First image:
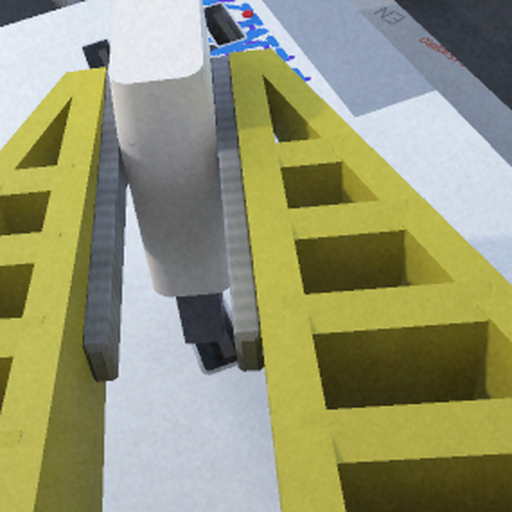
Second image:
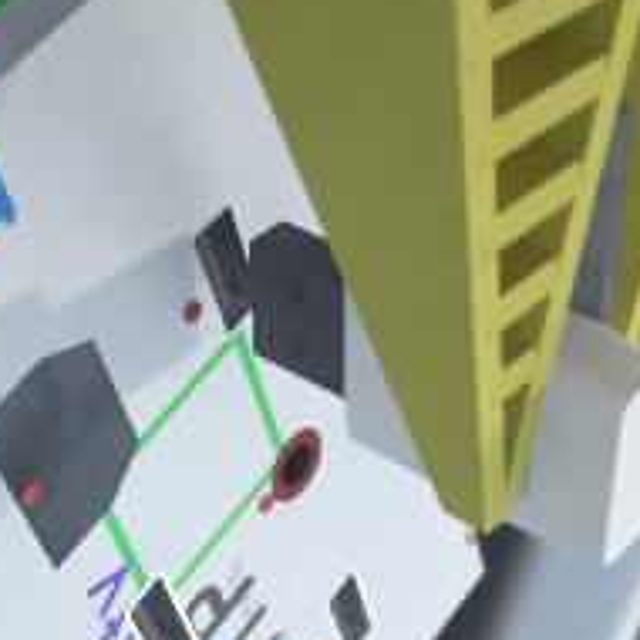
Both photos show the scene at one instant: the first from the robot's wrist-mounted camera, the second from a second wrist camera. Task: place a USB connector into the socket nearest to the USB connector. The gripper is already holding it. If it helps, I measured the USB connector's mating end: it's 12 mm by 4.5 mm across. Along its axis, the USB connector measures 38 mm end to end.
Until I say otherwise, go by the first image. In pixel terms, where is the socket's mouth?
(208,321)
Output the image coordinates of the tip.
(203,299)
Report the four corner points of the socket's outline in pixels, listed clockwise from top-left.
(173,288), (210,275), (247,357), (206,372)
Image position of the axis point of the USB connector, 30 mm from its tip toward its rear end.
(168,95)
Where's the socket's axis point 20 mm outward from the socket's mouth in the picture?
(182,207)
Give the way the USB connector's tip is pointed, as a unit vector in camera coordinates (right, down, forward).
[0.15, 0.77, 0.62]
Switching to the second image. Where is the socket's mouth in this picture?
(228,270)
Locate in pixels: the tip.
(266,286)
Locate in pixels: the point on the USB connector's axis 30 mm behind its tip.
(552,425)
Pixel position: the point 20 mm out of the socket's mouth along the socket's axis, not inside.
(411,349)
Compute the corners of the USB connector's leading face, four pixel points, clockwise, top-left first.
(246,239), (282,217), (285,331), (251,354)
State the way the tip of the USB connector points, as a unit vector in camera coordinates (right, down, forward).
[-0.82, -0.42, 0.38]
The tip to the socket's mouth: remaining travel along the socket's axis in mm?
4.4 mm
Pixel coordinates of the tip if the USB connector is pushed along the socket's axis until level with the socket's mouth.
(228,270)
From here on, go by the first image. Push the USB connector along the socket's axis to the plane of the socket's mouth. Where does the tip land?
(208,321)
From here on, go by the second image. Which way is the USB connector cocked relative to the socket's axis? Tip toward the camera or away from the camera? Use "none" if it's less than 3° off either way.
none
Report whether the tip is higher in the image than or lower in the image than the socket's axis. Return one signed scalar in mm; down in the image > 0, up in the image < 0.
0.0
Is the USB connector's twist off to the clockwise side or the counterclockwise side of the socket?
clockwise
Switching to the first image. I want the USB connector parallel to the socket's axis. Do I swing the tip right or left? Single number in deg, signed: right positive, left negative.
2
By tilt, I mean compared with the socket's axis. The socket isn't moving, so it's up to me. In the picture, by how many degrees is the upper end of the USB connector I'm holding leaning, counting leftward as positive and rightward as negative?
-2°
